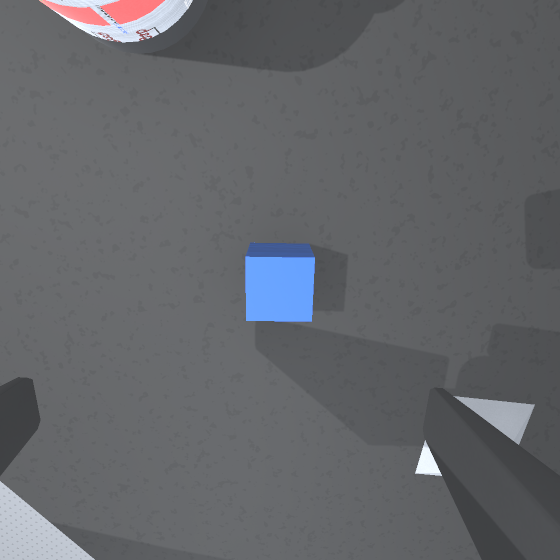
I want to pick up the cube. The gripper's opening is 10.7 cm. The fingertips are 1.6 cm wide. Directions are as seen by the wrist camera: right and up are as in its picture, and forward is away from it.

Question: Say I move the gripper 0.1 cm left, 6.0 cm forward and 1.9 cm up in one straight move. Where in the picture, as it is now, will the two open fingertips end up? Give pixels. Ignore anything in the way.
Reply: (127, 311) and (370, 318)

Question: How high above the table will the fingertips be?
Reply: 2.9 cm

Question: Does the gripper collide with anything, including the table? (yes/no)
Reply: no
